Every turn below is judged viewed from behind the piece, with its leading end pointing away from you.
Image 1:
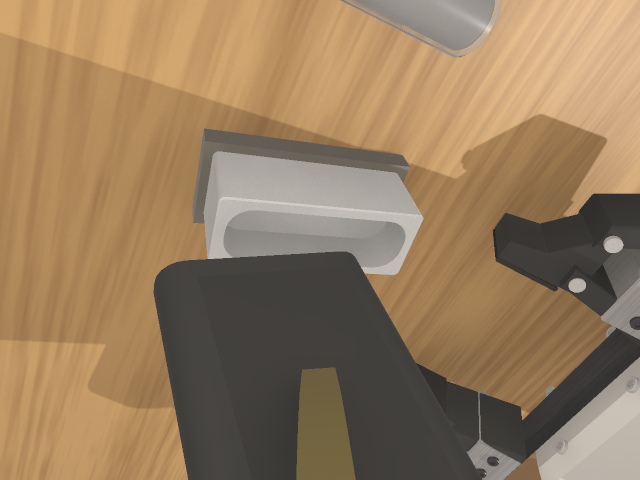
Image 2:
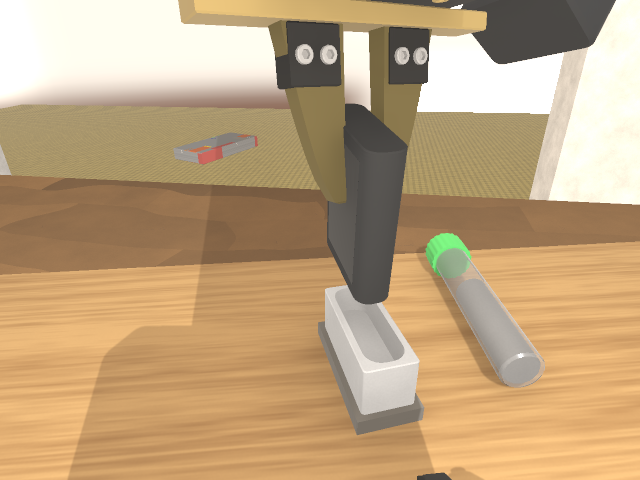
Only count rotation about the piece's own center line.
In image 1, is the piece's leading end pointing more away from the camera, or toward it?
Away
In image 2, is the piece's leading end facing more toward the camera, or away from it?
Away
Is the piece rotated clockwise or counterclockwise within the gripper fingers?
Clockwise
